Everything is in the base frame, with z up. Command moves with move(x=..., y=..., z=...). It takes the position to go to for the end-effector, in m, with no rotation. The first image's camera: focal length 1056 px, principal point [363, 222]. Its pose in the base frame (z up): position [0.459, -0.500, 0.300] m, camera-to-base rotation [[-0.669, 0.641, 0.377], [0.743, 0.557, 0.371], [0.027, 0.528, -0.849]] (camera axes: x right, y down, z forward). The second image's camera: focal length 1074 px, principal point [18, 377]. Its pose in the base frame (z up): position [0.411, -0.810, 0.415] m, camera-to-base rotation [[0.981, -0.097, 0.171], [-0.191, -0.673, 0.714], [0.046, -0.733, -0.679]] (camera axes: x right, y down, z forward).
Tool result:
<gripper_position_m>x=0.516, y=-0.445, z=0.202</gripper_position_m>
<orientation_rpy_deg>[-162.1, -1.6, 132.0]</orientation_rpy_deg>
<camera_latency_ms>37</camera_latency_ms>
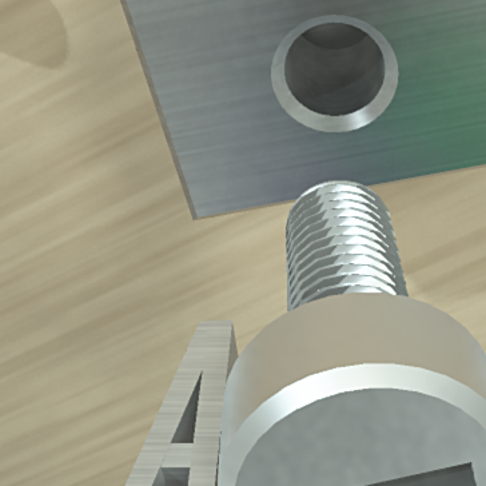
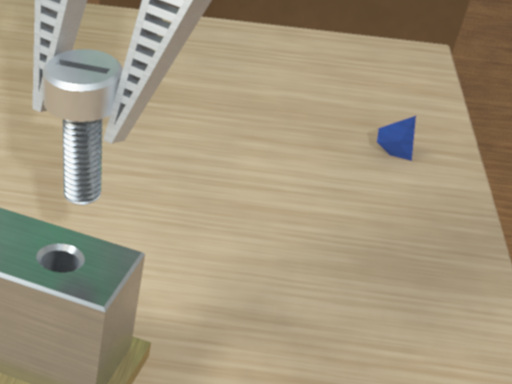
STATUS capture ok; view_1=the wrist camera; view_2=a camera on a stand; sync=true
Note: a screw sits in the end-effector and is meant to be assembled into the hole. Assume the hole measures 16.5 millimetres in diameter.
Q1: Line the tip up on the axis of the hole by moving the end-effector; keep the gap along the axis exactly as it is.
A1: move(x=0.507, y=-0.454, z=0.202)
